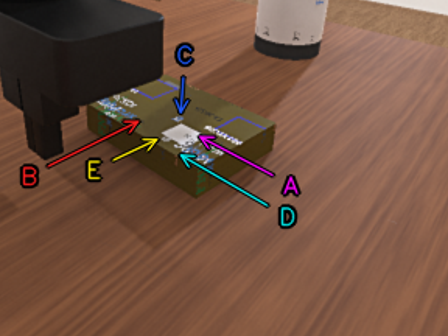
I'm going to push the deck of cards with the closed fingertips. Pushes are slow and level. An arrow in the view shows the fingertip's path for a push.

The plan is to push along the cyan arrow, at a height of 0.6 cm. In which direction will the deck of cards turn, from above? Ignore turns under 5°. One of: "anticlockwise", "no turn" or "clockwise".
clockwise
